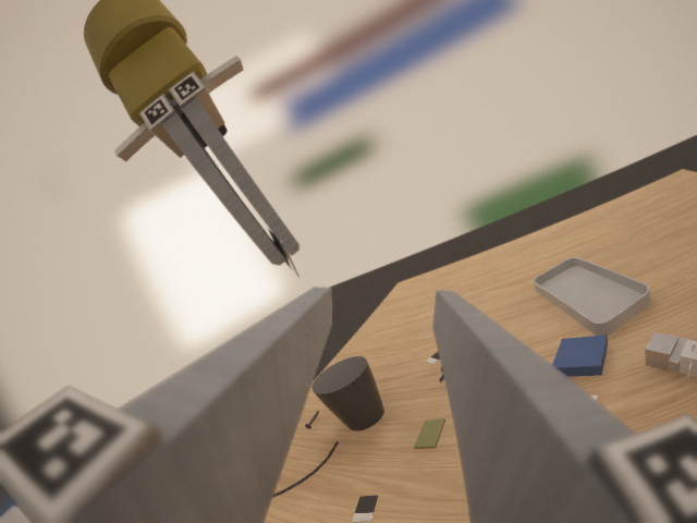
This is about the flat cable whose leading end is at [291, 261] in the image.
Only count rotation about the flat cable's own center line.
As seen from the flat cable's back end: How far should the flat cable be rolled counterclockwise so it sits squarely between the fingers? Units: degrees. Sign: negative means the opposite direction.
-13
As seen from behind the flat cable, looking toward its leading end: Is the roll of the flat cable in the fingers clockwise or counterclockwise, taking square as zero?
counterclockwise
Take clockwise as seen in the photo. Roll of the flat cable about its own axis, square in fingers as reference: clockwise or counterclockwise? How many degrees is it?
clockwise, 13 degrees
